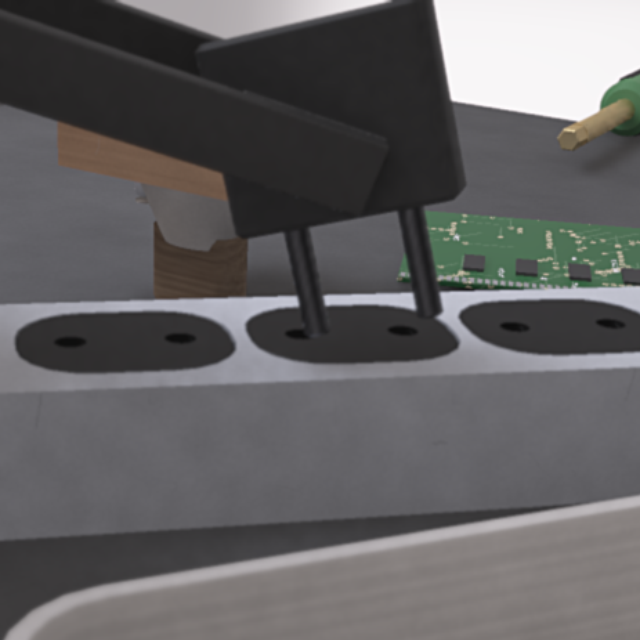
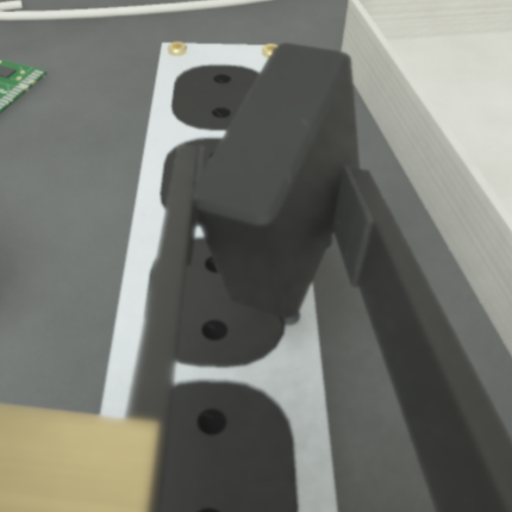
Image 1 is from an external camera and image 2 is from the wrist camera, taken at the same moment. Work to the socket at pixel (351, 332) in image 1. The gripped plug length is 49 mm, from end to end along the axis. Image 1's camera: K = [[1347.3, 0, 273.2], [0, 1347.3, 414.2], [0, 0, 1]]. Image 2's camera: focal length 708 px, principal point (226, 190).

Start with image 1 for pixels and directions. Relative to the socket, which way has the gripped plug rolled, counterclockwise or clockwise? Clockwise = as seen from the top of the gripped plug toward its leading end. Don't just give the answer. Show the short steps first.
Across its leading end, its midline runs from (306, 336) to (443, 314)
Matched to the socket, that would run from (305, 342) to (440, 308)
So it's rolled about 26° clockwise
Answer: Clockwise

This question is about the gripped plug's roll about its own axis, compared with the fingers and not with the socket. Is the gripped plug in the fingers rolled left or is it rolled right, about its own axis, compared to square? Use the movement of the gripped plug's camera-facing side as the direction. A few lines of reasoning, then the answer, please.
Across its leading end, its midline runs from (306, 336) to (443, 314)
Square in the fingers, that would run from (304, 341) to (442, 309)
So it's rolled about 21° left
Answer: Left

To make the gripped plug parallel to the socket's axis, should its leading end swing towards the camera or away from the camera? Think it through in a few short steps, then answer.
If it were straight, the gripped plug would be seen about 71° from end-on
It's seen about 79° from end-on
Its top leans 79 - 71 = 8° away from the camera, so its leading end points towards the camera
Answer: Away

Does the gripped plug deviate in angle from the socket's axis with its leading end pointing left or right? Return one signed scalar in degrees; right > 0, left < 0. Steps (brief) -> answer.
Leading end at (373, 325)
30 mm back along its center line: (337, 142)
If it were straight, that would be at (387, 142)
The difference has a component of 49.9 px left
At about 6.4 px/mm, that's 49.9 / 6.4 = 7.8 mm
Its top leans asin(7.8 / 30) = 15° that way, so its leading end points right
Answer: +15

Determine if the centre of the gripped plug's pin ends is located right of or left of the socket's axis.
Right

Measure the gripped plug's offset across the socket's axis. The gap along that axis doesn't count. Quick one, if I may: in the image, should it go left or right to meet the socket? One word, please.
left

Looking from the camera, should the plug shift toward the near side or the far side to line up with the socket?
Far side

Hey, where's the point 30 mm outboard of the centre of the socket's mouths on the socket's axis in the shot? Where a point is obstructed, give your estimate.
(363, 166)

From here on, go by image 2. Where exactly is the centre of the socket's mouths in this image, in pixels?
(215, 295)

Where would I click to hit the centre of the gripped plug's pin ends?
(307, 278)

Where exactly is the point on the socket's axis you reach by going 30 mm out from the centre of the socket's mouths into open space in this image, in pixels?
(217, 191)

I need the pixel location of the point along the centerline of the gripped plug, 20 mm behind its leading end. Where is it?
(295, 225)

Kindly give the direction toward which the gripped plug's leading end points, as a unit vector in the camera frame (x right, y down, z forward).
[0.20, 0.60, 0.78]

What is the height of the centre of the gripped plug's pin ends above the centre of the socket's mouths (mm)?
8.2

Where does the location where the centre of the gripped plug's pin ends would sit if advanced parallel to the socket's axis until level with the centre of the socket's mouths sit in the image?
(303, 304)

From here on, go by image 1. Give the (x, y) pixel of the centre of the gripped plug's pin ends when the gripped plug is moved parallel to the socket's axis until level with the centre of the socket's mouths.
(370, 372)

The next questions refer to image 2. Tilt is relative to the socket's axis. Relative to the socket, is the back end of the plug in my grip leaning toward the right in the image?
No

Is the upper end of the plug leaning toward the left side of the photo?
Yes
